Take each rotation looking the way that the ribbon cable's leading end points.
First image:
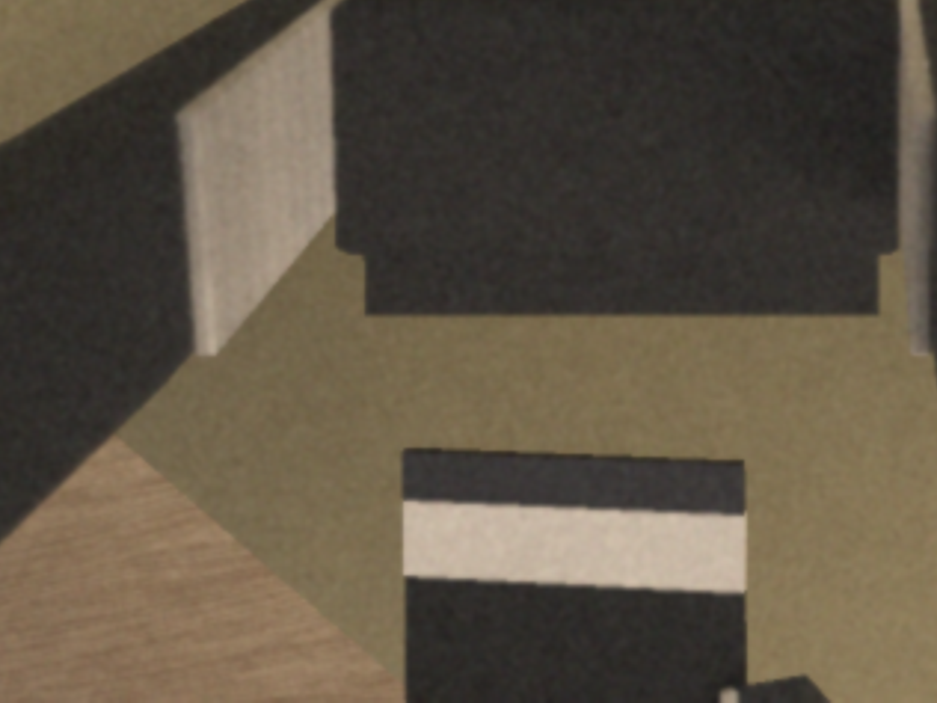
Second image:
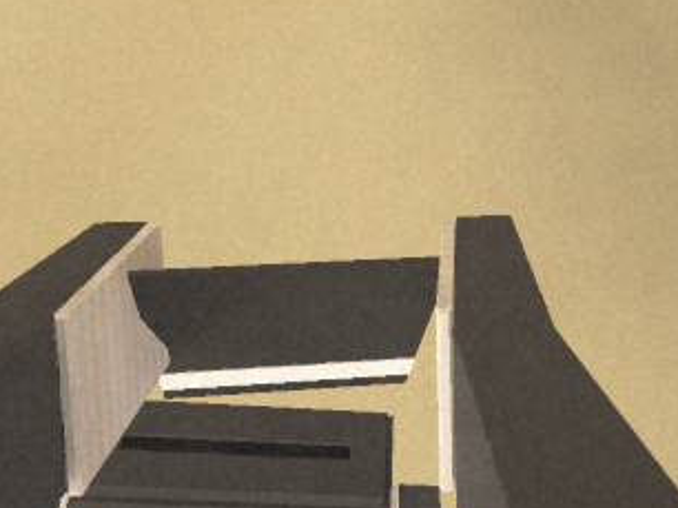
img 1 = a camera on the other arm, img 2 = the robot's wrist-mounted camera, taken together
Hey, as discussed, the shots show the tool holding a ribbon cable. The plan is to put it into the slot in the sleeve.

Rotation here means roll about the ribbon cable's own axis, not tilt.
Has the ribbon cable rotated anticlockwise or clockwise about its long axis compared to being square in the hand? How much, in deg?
anticlockwise, 6 degrees
